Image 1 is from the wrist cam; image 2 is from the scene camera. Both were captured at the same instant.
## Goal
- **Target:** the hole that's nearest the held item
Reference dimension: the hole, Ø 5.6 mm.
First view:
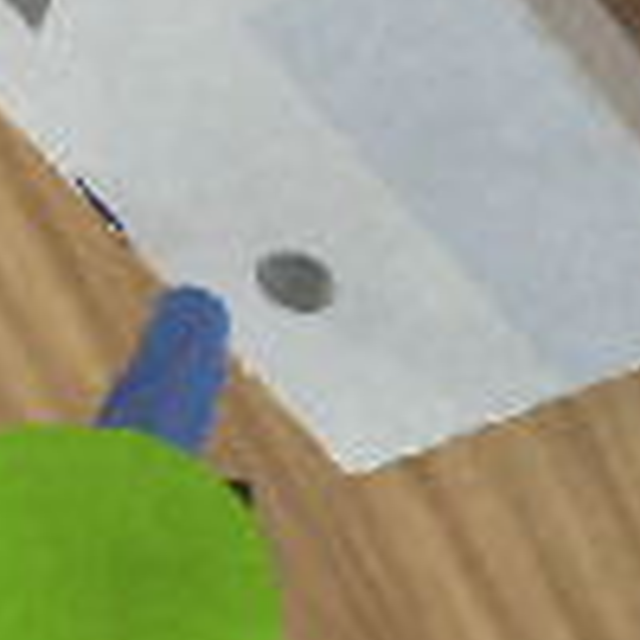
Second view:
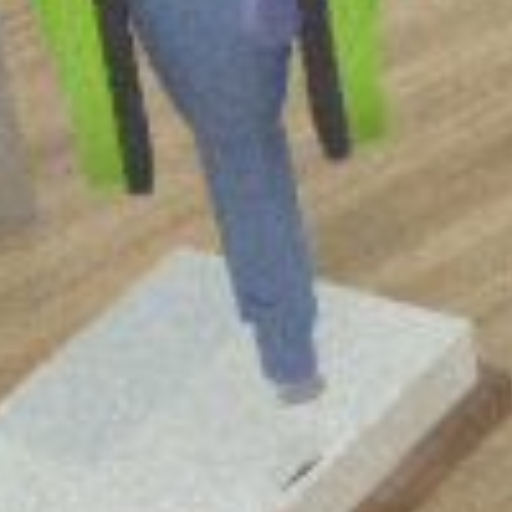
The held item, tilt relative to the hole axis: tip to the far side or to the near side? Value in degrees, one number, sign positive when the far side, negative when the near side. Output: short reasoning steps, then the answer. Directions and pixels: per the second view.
Tip at [291, 368]
30 mm back along its center line: [230, 91]
If it were straight, that would be at [245, 93]
The difference has a component of 5.7 px to the far side
At about 5.46 px/mm, that's 5.7 / 5.46 = 1.0 mm
Its tail end leans asin(1.0 / 30) = 2° that way, so its tip points to the near side
So: -2
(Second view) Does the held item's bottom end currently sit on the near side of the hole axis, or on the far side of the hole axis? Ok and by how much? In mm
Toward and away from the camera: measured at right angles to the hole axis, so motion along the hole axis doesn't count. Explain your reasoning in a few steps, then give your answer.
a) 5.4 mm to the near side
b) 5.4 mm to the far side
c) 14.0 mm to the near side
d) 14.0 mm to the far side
The second view: tip at [291, 368], hole at [298, 387]
The first view: tip at [192, 315], hole at [295, 282]
Let g be the gap along the axis, d the offset away from the second view's camera, and s the offset to the right in the second view
s ≈ -0.4 mm
In the second view it looks 1.9 mm out along the axis: 0.82 g + 0.57 d = 1.9
In the first view it looks -5.4 mm across the axis (right is positive): 1.0 d + 0.09 s = -5.4
Solving: g = 6.0 mm, d = -5.4 mm
So: a
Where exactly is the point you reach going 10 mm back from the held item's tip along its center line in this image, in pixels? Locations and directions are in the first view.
[151, 421]
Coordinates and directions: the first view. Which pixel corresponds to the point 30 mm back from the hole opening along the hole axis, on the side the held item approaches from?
[159, 625]
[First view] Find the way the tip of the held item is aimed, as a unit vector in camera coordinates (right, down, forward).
[0.27, -0.56, 0.78]
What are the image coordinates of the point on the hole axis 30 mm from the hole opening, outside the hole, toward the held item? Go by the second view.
[254, 121]
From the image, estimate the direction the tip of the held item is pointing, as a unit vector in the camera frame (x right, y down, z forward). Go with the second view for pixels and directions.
[0.17, 0.84, 0.51]
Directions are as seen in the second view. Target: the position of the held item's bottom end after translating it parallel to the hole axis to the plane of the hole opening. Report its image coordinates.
[299, 420]
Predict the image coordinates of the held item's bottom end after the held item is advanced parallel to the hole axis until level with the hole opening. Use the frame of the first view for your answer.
[218, 253]
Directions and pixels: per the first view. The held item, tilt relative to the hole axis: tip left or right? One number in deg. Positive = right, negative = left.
-2
